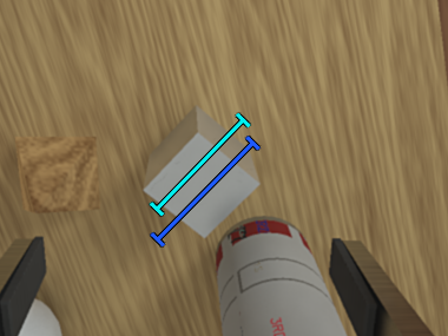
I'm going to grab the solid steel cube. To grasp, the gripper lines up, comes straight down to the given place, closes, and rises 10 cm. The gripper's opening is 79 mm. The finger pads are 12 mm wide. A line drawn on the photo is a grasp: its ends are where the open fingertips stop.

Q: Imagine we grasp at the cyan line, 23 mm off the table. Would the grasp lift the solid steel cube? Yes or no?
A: Yes
